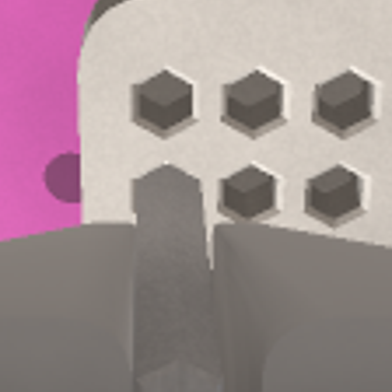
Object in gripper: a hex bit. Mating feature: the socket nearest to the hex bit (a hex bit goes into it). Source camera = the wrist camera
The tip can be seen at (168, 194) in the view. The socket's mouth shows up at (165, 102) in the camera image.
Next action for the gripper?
It's lined up and straight, so push it straight in.

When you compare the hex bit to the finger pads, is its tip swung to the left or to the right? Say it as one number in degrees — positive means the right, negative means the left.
0

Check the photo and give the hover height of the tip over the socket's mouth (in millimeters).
28.9 mm

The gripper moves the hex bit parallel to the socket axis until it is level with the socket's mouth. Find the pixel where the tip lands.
(165, 104)

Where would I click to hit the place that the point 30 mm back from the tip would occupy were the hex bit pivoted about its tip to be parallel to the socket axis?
(174, 337)
